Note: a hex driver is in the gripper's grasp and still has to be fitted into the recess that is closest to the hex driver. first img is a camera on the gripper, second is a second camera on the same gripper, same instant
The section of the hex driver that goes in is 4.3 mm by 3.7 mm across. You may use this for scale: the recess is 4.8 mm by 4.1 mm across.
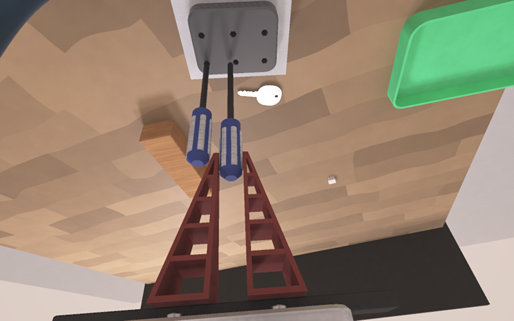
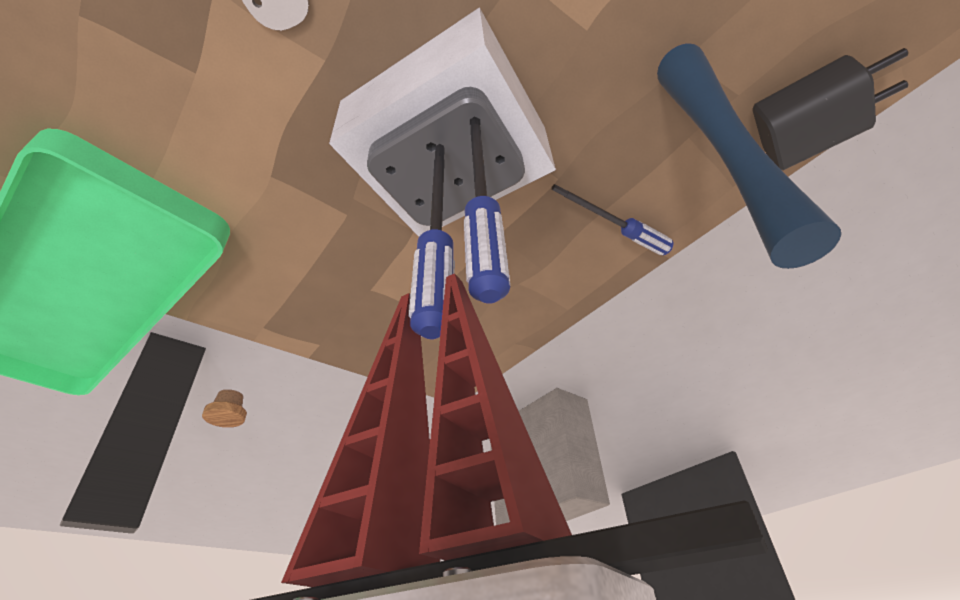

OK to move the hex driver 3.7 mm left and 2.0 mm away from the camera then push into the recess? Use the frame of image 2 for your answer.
Not yet. Swing the hex driver's tail end 2° away from the camera, pivoting on its tip. Then make that move, and slide it straight in.
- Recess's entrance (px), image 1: [235, 62]
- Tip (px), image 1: [230, 64]
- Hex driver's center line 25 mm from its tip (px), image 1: [230, 85]
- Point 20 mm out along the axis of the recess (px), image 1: [236, 77]
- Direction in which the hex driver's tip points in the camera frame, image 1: [-0.07, -0.82, 0.57]
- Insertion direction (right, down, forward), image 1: [-0.07, -0.79, 0.61]
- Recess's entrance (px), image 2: [431, 147]
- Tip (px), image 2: [439, 147]
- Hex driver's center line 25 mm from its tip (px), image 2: [438, 181]
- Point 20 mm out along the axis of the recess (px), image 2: [430, 174]
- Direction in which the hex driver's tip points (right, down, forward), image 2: [-0.04, -0.74, 0.68]
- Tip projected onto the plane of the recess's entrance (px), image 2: [439, 143]
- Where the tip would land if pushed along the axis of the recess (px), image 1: [230, 61]

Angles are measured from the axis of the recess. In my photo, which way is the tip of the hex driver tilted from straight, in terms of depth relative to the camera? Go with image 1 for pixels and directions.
Toward the camera

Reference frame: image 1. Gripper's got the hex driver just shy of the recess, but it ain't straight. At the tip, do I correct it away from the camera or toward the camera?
Away

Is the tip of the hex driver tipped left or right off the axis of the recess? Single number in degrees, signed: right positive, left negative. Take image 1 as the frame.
0
